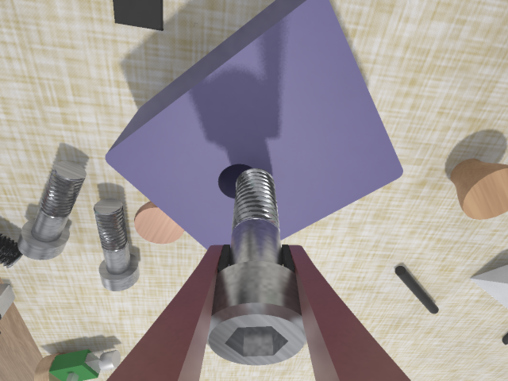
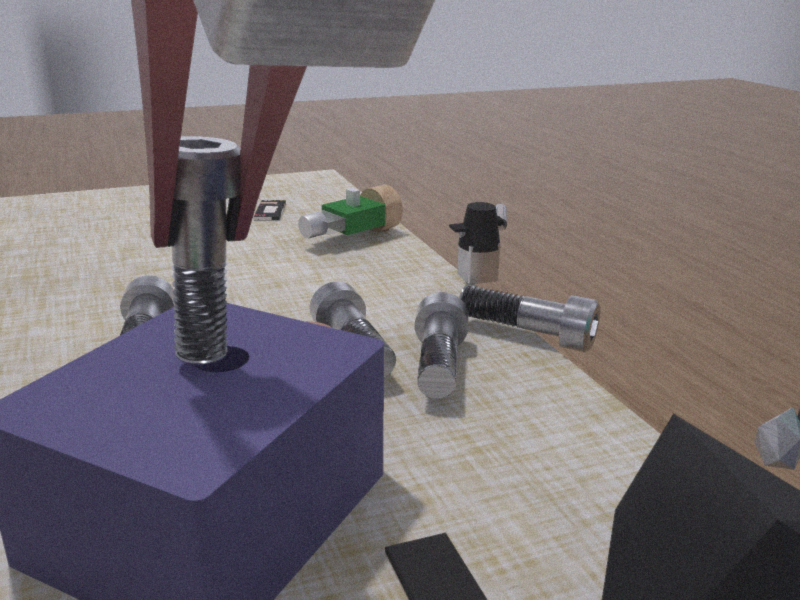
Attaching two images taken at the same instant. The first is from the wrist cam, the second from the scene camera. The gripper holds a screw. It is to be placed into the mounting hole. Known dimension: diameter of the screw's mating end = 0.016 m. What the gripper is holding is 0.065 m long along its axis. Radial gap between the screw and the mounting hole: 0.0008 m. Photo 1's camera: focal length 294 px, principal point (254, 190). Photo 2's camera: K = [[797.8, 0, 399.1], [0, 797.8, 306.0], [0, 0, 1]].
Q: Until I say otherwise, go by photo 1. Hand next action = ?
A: Swing the screw's rear end 4° right, pivoting on its tip. Shift the screw 0.66 cm left and 0.09 cm away from the camera. Then slide it straight in.
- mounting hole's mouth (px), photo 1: (239, 182)
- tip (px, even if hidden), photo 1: (255, 183)
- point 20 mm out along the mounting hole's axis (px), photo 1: (240, 212)
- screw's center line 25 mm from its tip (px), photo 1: (255, 224)
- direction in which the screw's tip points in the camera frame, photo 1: [0.00, -0.57, 0.82]
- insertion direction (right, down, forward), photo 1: [-0.07, -0.57, 0.82]
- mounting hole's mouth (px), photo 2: (221, 358)
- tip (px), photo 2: (201, 354)
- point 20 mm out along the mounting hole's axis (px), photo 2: (216, 300)
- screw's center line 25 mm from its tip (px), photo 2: (199, 278)
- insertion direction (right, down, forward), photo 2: [-0.01, 0.91, 0.41]
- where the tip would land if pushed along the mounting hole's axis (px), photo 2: (202, 365)
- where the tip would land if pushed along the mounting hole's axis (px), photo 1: (254, 178)
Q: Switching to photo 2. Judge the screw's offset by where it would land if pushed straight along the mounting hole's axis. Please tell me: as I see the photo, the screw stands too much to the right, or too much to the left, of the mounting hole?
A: Too much to the left
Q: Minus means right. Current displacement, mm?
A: 6.0 mm
